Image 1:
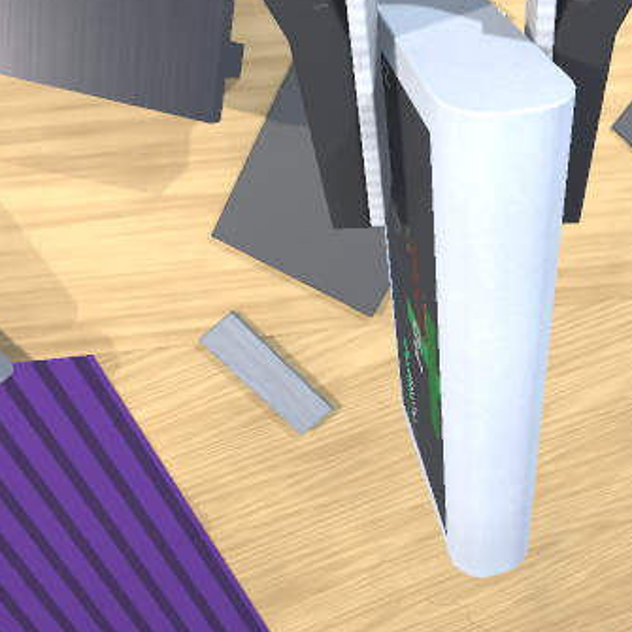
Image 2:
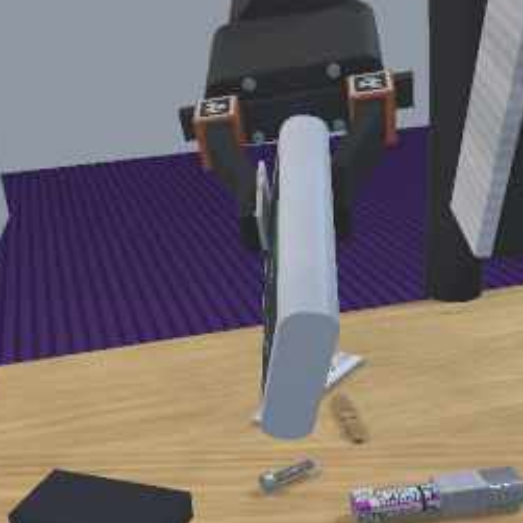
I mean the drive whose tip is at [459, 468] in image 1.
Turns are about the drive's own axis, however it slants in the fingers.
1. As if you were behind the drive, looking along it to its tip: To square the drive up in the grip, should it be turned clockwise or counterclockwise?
clockwise
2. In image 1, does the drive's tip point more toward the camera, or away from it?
away
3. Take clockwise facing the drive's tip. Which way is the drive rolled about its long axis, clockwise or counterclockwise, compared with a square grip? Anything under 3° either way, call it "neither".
clockwise
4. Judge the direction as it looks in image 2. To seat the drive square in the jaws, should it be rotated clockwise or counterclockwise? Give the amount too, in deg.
counterclockwise, 16°
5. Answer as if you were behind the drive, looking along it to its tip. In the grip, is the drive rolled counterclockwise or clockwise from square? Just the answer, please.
counterclockwise
